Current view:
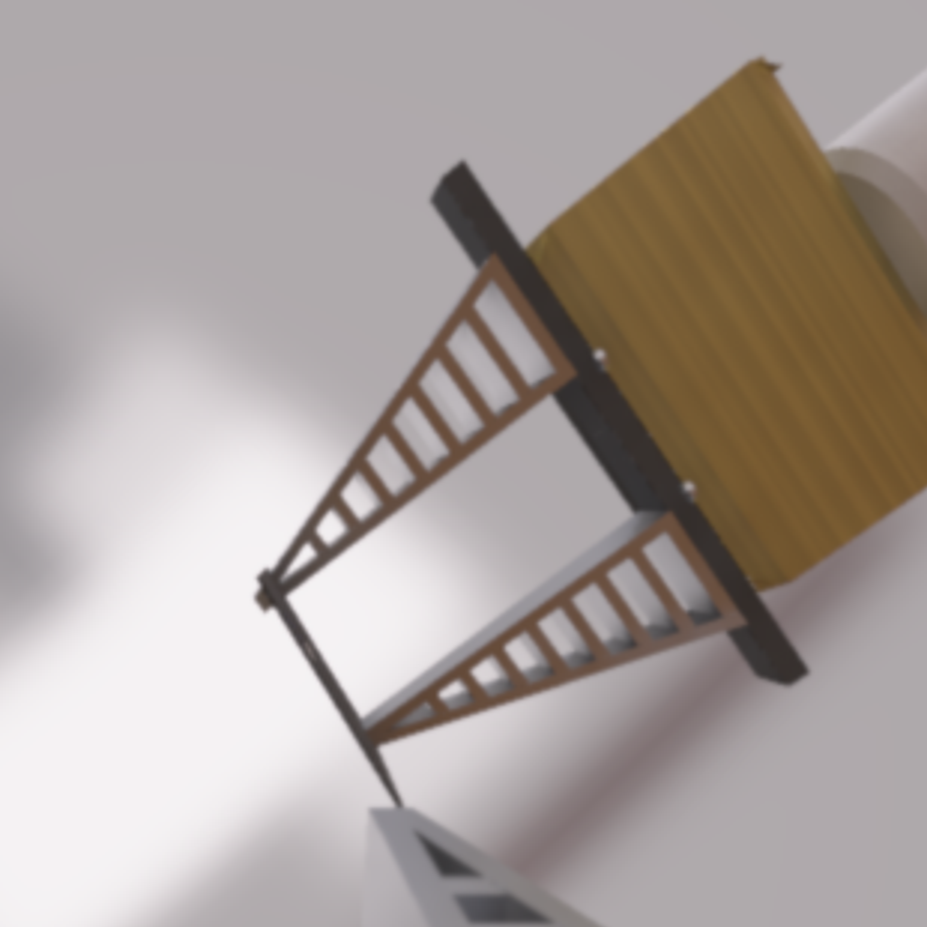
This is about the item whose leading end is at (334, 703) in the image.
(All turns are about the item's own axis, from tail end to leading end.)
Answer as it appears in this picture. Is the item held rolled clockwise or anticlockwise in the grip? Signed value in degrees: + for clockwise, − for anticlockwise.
5
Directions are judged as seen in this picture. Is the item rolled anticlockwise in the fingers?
no
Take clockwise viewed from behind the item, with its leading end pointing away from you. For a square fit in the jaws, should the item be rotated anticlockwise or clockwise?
clockwise
